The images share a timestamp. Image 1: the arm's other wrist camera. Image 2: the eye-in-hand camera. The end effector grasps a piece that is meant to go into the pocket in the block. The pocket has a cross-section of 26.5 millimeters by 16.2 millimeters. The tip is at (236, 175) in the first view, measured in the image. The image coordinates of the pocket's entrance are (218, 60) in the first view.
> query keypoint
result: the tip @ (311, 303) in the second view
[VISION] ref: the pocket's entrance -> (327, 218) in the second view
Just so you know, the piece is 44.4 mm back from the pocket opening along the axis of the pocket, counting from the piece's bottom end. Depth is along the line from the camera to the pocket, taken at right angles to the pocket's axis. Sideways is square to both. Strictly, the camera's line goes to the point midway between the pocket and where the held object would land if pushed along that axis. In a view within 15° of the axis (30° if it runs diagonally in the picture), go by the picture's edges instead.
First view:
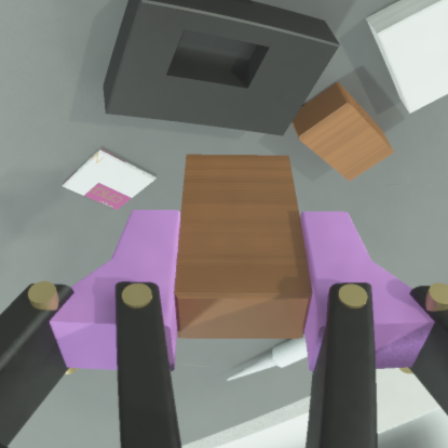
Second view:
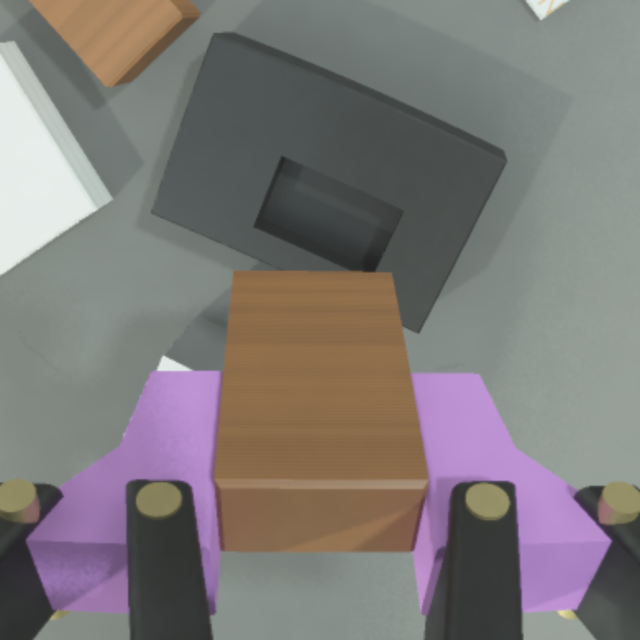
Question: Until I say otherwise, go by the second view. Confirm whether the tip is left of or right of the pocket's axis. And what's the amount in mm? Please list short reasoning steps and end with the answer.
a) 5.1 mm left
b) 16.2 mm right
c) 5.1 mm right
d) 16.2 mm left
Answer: Tip at (311, 303), pocket at (327, 218)
Gap along the axis ≈ 44.4 mm
Pushed straight in, it lands at (351, 227)
Its miss has a component of 25.7 px right
Scale that way ≈ 5.01 px/mm
Offset = 25.7 / 5.01 = 5.1 mm
Answer: c

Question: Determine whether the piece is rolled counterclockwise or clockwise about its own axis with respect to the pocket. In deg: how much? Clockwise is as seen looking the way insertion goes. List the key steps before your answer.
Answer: Across its tip, its midline runs from (239, 303) to (382, 305)
Matched to the pocket, that would run from (242, 283) to (376, 324)
So it's rolled about 20° counterclockwise
Answer: 20° counterclockwise

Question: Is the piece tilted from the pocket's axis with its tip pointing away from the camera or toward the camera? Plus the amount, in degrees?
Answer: 7° toward

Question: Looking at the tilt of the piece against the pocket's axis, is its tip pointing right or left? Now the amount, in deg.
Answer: 17° left
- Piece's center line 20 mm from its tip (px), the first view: (239, 235)
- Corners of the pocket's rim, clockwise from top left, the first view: (183, 29), (269, 47), (247, 88), (165, 75)
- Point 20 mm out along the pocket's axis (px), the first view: (233, 106)
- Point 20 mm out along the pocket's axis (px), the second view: (308, 246)
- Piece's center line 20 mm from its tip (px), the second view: (315, 393)
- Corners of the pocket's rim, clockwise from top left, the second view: (281, 155), (404, 210), (371, 280), (253, 226)
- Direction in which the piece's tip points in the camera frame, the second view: [0.01, -0.67, 0.74]
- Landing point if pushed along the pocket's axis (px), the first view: (200, 58)
